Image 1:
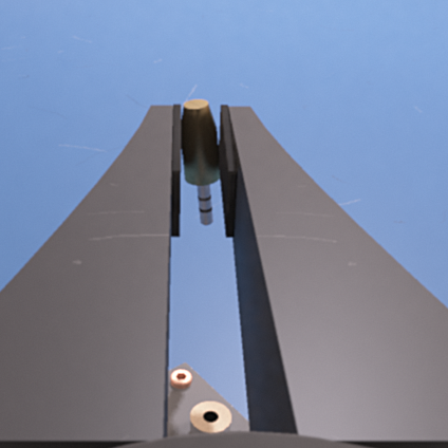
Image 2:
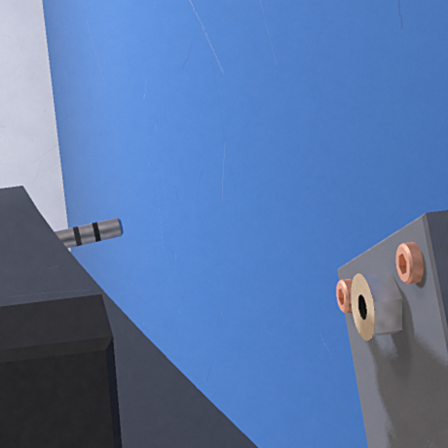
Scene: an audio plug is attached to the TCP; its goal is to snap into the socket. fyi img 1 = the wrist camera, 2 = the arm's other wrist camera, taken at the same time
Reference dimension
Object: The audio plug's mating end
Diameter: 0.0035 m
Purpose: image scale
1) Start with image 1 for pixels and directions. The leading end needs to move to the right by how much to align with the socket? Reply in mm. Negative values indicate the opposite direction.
+2.7
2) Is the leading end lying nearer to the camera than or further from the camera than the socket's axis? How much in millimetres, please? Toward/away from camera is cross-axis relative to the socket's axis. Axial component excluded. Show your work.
Image 1: leading end at (206, 223), socket at (210, 416)
Image 2: leading end at (121, 226), socket at (362, 307)
Let g be the gap along the axis, d the offset away from image 1's camera, and s the offset to the right in image 1
s ≈ -2.7 mm
In image 1 it looks 48.9 mm out along the axis: 0.7 g + 0.71 d + 0.01 s = 48.9
In image 2 it looks 38.4 mm out along the axis: 0.95 g + 0.25 d - 0.17 s = 38.4
Solving: g = 29.4 mm, d = 39.9 mm
So: further, 39.9 mm
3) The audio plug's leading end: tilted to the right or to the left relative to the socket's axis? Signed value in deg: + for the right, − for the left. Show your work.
Leading end at (206, 223)
30 mm back along its center line: (197, 120)
If it were straight, that would be at (210, 119)
The difference has a component of 12.6 px to the left
At about 4.03 px/mm, that's 12.6 / 4.03 = 3.1 mm
Its back end leans asin(3.1 / 30) = 6° that way, so its leading end points to the right
So: +6
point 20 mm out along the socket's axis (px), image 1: (213, 351)
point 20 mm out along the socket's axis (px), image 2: (223, 324)
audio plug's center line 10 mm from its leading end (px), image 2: (67, 238)
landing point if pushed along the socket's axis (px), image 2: (284, 205)
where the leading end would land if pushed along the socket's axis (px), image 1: (204, 310)
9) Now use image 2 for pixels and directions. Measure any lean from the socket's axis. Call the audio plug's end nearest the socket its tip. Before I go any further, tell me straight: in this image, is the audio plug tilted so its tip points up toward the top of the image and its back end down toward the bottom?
Yes
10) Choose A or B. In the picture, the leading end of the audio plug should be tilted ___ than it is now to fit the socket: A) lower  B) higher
A
